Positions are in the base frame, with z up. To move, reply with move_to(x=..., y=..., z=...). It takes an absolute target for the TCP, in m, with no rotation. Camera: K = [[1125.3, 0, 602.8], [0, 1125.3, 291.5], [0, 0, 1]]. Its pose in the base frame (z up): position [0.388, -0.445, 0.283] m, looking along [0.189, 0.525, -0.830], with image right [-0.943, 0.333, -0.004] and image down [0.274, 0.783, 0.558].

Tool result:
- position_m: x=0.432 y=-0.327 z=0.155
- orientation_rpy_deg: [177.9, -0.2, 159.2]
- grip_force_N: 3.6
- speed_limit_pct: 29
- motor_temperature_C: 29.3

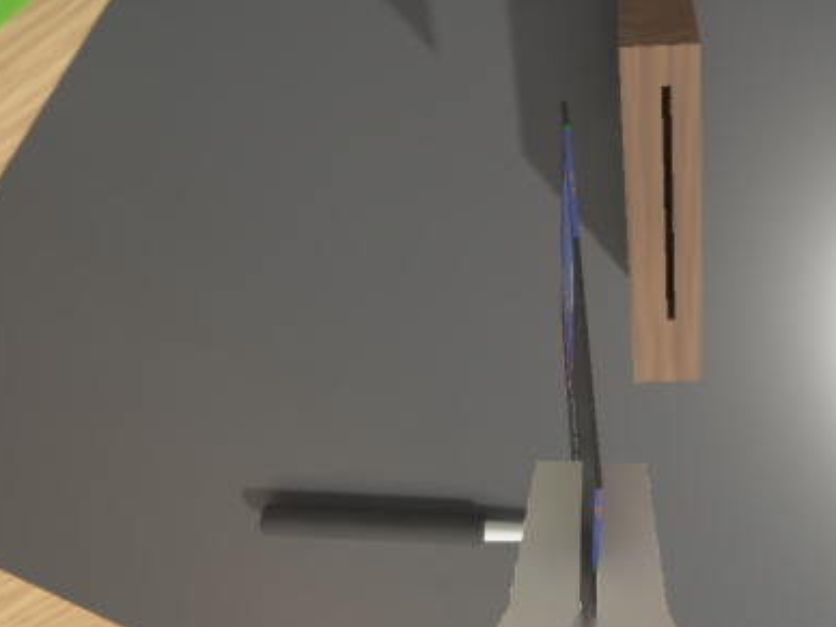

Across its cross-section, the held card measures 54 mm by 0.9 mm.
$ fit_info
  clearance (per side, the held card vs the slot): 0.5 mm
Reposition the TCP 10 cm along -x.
move_to(x=0.332, y=-0.327, z=0.155)
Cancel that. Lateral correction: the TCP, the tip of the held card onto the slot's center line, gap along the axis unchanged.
move_to(x=0.413, y=-0.317, z=0.155)
